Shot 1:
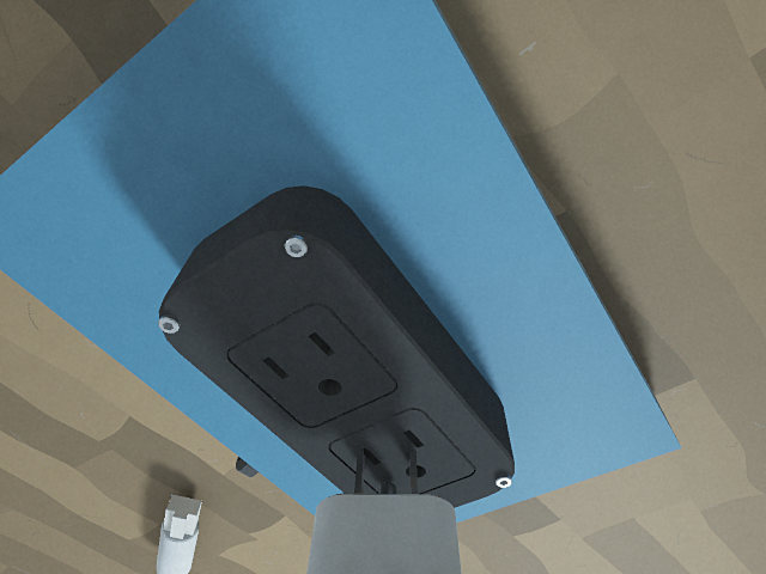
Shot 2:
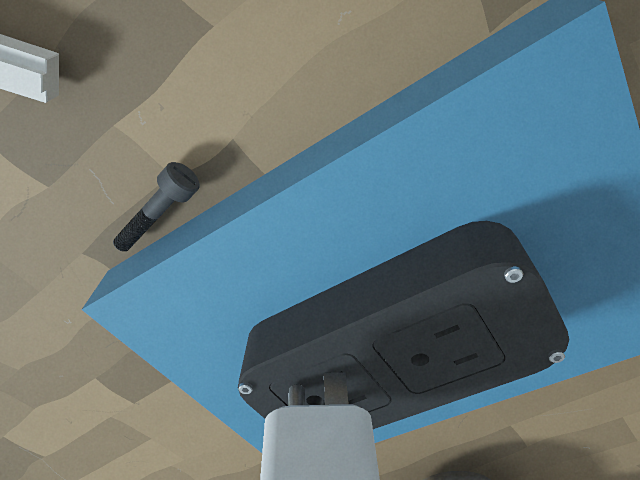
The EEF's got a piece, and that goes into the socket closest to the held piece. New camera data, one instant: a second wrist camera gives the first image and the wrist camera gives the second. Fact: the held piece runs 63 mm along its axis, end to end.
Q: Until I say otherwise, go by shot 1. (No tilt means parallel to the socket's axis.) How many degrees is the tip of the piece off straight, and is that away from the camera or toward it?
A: 3°, away from the camera
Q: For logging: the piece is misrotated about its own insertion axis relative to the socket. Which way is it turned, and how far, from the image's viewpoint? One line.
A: clockwise 33 degrees
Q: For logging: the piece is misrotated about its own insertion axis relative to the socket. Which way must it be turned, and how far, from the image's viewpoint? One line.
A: counterclockwise 33 degrees
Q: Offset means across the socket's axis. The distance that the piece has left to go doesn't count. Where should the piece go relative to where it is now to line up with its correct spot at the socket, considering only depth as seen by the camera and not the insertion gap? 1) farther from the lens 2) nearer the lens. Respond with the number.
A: 2
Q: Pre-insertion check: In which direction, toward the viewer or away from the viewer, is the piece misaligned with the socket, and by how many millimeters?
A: Away from the viewer, 4.3 mm
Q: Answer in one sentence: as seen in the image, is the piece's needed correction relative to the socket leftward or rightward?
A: Its needed correction is rightward.
